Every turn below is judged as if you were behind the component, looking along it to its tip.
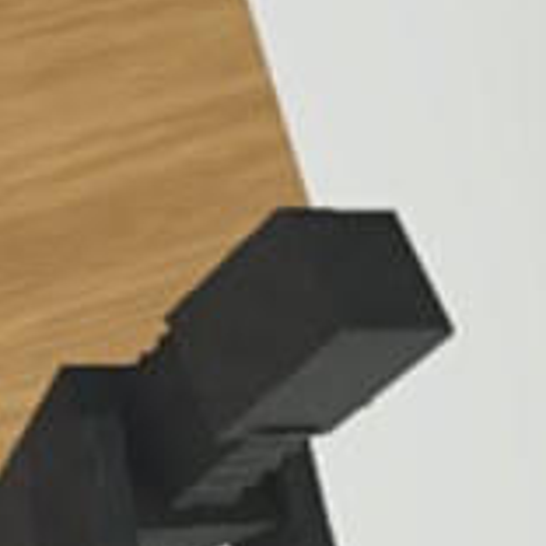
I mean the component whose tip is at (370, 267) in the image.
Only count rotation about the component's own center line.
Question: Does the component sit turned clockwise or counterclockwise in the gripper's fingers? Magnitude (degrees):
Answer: 5 degrees counterclockwise
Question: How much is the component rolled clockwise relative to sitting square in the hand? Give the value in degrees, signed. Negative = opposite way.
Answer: -5
